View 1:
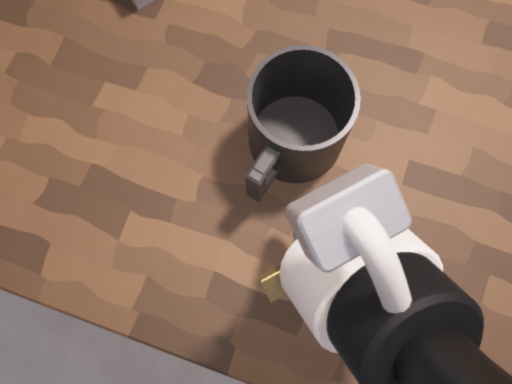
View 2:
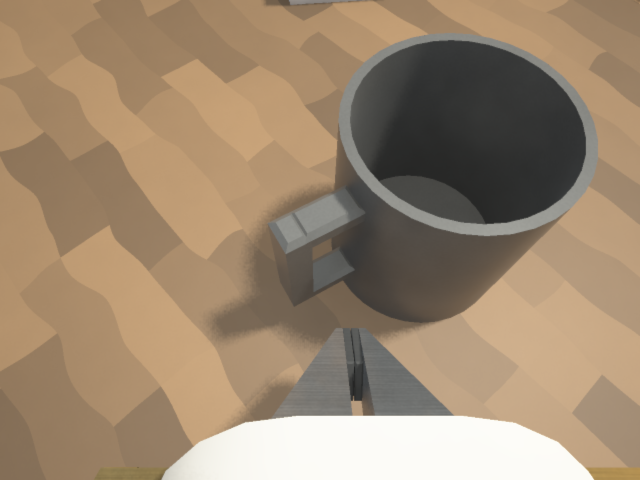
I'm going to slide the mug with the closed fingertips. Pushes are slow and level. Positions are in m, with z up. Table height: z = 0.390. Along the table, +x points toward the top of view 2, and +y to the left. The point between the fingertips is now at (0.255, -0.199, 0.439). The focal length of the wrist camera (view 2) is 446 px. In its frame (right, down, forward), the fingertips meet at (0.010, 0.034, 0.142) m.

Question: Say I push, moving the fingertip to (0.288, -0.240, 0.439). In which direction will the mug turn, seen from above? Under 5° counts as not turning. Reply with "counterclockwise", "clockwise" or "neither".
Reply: counterclockwise
